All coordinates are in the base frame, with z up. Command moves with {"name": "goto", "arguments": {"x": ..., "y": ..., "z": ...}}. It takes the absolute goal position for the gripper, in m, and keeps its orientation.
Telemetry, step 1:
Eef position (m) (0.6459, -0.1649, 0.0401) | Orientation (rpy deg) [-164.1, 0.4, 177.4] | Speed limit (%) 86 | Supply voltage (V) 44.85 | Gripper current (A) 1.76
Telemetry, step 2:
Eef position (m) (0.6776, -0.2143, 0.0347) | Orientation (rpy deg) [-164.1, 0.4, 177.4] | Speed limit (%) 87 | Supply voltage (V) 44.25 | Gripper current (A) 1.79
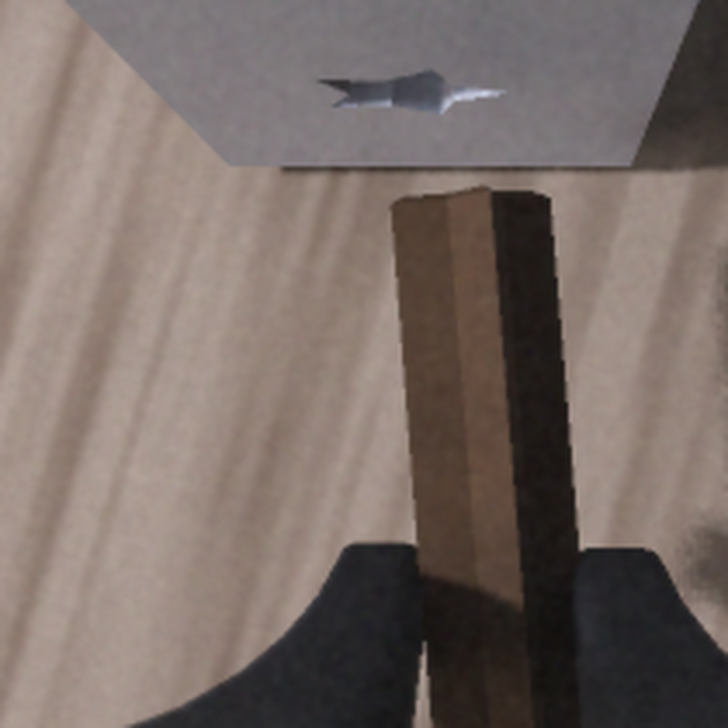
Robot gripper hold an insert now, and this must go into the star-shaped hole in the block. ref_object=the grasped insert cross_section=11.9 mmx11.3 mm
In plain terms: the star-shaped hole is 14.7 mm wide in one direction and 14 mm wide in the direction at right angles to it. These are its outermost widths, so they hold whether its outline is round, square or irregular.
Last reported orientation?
[-164.1, 0.4, 177.4]
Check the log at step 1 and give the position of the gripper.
(0.6459, -0.1649, 0.0401)
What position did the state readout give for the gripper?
(0.6776, -0.2143, 0.0347)
